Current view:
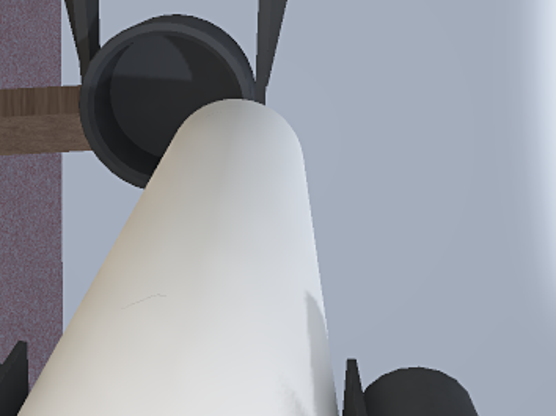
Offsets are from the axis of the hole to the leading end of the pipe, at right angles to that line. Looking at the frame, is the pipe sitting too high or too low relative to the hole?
Too low

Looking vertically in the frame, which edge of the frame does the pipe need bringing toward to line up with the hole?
The top edge

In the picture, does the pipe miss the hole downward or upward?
It misses downward in the picture.

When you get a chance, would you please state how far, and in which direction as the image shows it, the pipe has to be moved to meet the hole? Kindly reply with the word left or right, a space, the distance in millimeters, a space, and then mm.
left 18 mm

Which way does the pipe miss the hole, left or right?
right

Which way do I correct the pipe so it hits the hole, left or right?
left
